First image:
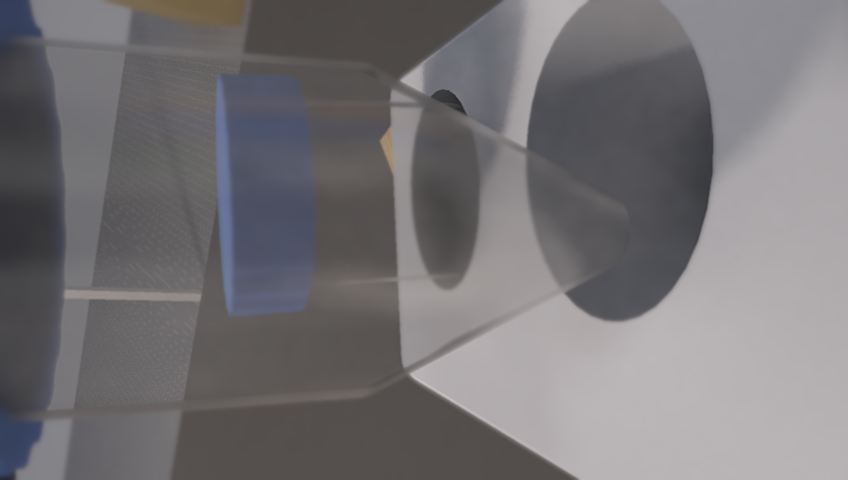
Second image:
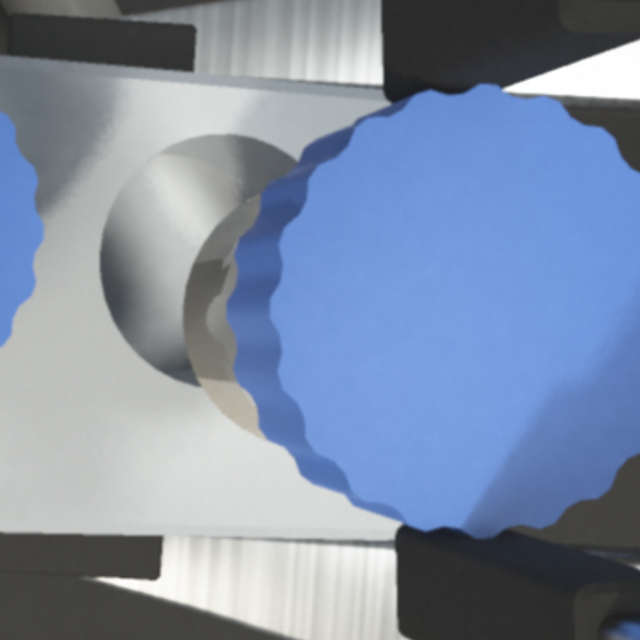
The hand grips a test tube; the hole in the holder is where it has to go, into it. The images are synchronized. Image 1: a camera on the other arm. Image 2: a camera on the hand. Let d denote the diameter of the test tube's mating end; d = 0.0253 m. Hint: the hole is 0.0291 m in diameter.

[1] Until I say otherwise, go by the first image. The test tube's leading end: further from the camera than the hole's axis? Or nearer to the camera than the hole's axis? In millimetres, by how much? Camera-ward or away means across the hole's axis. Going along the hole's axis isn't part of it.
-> 1.7 mm nearer

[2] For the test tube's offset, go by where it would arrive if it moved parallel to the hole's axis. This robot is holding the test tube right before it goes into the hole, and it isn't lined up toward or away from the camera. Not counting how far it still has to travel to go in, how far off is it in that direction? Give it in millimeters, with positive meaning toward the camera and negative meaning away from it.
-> +1.7 mm

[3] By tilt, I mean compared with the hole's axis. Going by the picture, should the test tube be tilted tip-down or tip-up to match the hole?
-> tip-up
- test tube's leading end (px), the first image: (608, 230)
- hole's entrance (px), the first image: (599, 159)
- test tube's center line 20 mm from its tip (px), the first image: (388, 230)
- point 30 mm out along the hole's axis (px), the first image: (257, 163)
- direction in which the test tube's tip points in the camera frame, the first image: [0.95, 0.00, 0.32]
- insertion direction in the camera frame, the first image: [0.95, -0.05, 0.32]
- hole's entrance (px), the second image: (223, 262)
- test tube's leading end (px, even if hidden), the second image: (233, 318)
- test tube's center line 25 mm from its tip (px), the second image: (319, 316)
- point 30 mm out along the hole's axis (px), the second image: (328, 257)
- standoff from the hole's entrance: 0.3 mm
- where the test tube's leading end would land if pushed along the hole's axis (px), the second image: (232, 318)
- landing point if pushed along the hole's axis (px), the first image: (611, 230)
